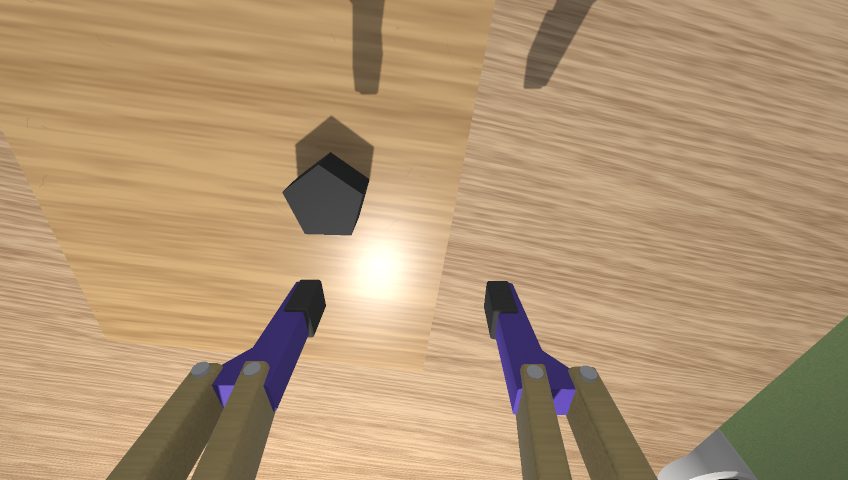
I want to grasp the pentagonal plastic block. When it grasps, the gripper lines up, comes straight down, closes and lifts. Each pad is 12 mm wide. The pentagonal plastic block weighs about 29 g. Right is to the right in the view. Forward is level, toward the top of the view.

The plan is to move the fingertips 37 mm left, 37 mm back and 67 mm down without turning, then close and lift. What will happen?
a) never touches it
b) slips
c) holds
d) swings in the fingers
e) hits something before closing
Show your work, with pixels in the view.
Open fingertips: [305, 271] and [408, 272]
Their height above the table: 19 mm
Way in: clear.
Between the pads: nothing. They close 24 mm to the side of it.
Answer: a
